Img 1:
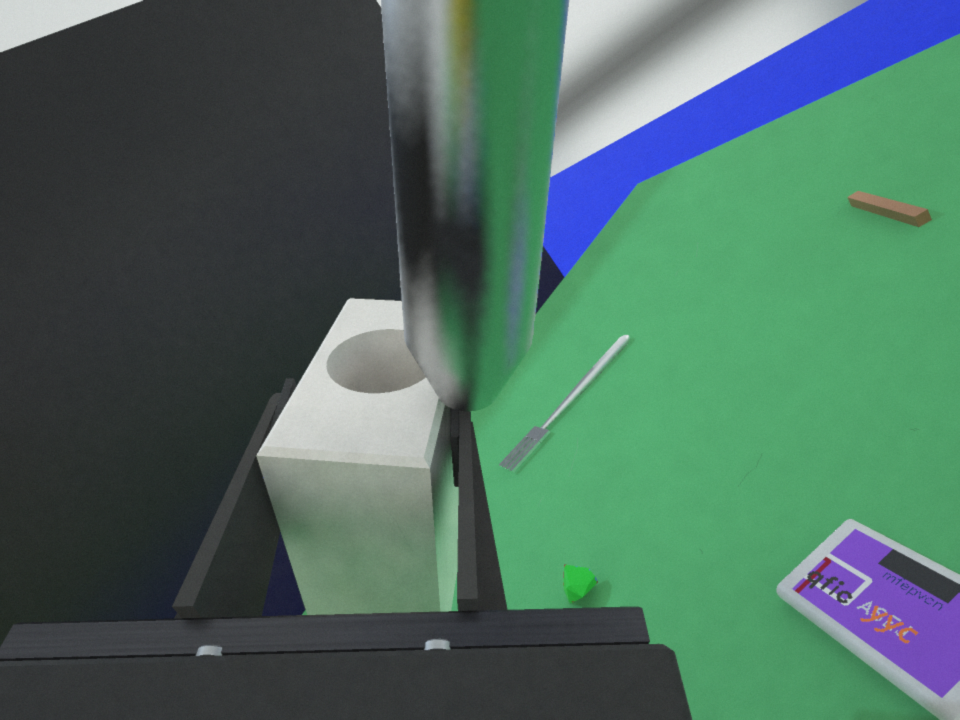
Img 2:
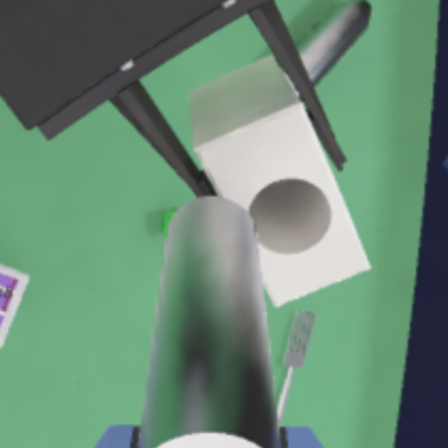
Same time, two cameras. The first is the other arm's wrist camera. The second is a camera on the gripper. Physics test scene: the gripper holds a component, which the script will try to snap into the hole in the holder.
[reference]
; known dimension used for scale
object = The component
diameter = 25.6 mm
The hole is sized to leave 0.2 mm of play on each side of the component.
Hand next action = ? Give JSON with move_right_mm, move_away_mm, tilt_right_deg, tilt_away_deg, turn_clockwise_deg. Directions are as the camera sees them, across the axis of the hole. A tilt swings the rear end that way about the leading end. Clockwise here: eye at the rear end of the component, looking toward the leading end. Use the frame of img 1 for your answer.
{"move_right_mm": -18.5, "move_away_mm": 14.9, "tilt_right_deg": -1, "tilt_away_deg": 4, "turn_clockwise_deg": 0}
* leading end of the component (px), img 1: [467, 389]
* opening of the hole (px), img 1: [382, 358]
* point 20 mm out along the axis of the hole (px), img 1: [373, 282]
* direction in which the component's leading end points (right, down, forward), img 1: [-0.03, 0.78, 0.63]
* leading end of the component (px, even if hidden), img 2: [211, 218]
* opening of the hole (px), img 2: [289, 217]
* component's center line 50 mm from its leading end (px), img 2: [210, 294]
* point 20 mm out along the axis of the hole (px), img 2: [299, 245]
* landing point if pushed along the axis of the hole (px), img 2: [211, 217]
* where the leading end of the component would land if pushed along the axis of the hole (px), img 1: [467, 391]
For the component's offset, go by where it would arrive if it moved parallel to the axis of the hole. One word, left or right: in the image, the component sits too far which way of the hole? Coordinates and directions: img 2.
left
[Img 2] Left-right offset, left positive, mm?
23 mm
